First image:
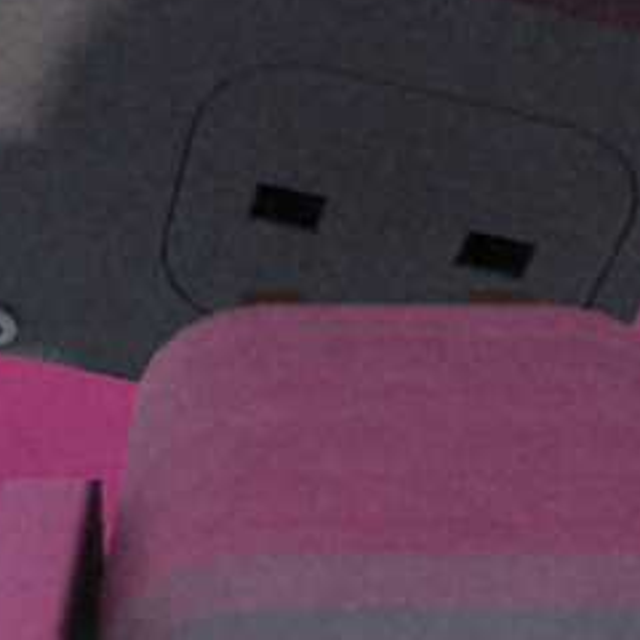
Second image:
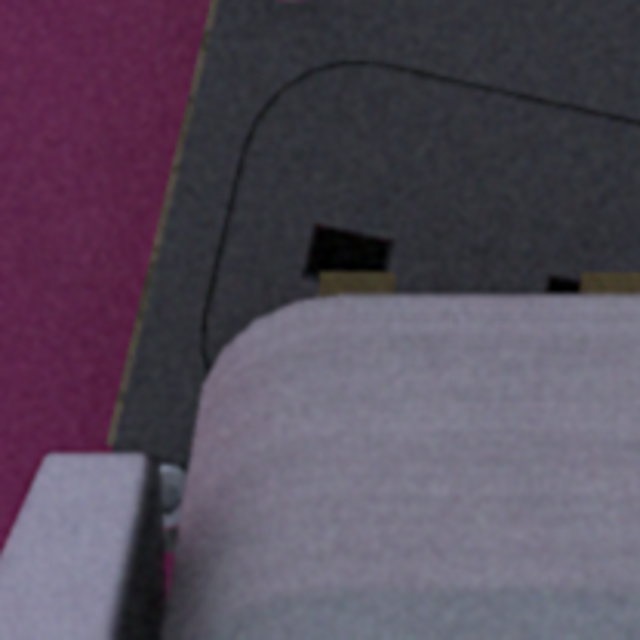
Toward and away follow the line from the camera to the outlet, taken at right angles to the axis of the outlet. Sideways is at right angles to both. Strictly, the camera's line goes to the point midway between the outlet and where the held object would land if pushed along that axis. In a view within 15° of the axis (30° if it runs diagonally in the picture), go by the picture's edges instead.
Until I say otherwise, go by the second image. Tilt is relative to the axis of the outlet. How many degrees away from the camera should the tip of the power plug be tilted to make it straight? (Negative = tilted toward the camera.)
12°
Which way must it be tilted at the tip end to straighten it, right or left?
left
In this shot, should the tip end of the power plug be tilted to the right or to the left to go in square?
It should be tilted to the left.
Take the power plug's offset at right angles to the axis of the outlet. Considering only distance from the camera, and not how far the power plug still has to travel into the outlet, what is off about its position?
It is too close to the camera
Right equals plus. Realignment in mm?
-1.5 mm
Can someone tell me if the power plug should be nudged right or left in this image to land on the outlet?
It should be nudged left.
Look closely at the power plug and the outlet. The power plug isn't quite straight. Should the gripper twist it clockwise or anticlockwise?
clockwise
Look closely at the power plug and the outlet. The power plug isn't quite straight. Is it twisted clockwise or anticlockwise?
anticlockwise
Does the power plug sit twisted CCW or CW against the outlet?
It sits twisted 14° CCW.
